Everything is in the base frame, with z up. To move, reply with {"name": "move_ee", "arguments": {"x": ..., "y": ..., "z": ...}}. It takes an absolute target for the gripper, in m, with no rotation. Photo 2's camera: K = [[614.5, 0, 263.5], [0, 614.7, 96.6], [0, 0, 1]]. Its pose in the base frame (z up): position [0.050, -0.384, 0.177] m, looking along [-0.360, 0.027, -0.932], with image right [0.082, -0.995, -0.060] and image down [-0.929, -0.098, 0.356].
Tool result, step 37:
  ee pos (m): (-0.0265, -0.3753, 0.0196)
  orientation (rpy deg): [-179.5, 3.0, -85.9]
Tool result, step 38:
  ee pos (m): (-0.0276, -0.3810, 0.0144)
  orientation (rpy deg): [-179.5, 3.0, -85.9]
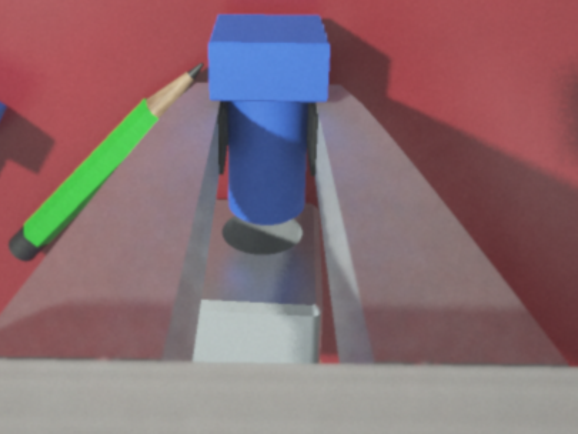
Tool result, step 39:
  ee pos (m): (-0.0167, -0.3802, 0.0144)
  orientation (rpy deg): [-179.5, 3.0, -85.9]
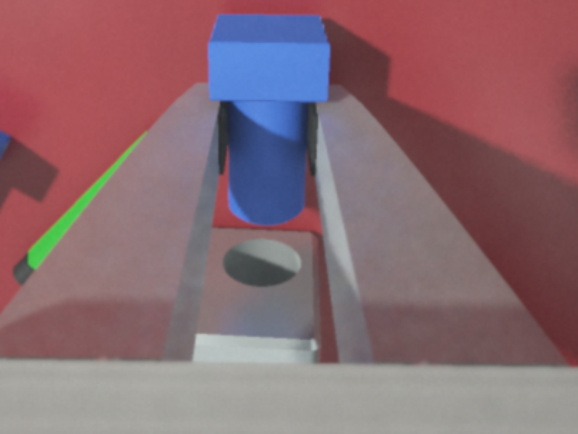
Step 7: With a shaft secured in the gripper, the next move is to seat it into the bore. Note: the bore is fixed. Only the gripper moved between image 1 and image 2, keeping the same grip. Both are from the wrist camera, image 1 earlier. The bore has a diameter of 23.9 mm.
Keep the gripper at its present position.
{"name": "move_ee", "arguments": {"x": -0.0167, "y": -0.3802, "z": 0.0144}}

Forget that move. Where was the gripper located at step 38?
(-0.0276, -0.3810, 0.0144)

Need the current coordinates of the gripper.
(-0.0167, -0.3802, 0.0144)

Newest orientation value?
[-179.5, 3.0, -85.9]
